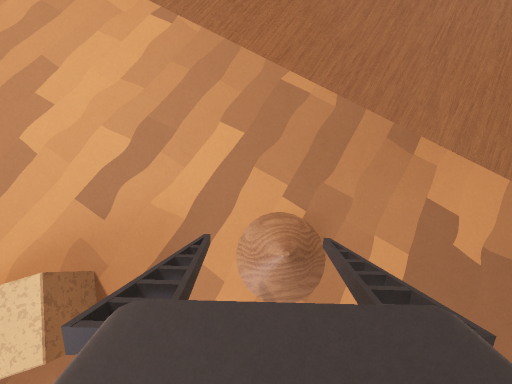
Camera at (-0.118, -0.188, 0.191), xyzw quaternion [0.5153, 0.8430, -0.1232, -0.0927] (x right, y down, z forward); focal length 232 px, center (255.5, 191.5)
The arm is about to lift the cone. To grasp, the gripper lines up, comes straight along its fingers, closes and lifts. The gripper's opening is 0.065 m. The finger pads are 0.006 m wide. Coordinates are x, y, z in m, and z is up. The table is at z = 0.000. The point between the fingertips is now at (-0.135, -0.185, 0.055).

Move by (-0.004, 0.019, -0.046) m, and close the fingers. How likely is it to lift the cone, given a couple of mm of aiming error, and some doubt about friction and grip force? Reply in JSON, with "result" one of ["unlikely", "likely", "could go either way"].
{"result": "unlikely"}

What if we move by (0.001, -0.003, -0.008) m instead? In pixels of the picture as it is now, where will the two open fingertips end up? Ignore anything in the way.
(207, 239) and (313, 242)

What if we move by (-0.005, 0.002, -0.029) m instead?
(223, 238) and (316, 241)

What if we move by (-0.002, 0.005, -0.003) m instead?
(220, 240) and (330, 243)
